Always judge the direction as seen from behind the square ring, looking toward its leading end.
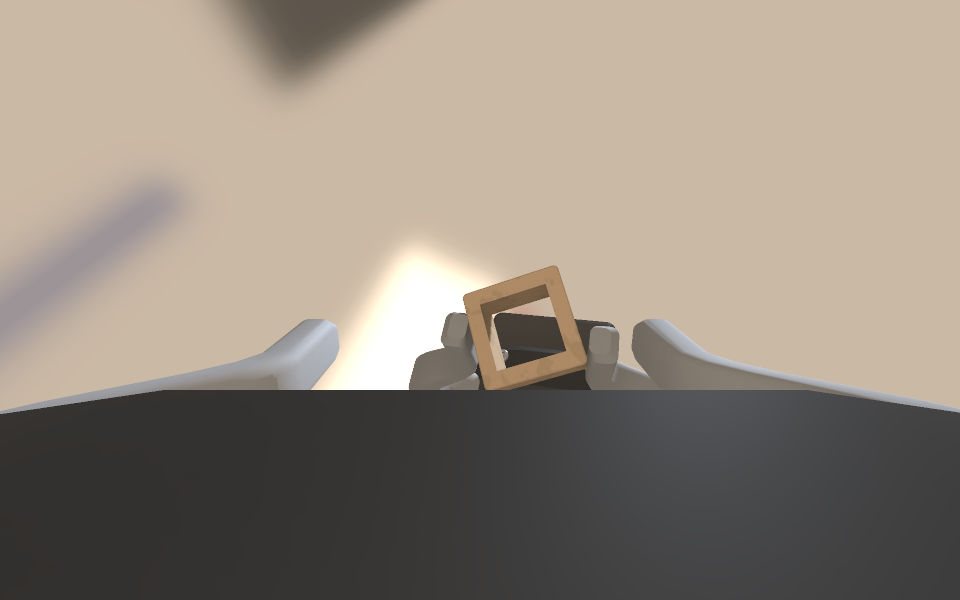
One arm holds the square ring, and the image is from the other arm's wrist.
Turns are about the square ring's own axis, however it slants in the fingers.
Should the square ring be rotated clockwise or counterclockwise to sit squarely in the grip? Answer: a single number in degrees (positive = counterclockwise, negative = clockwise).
22.2
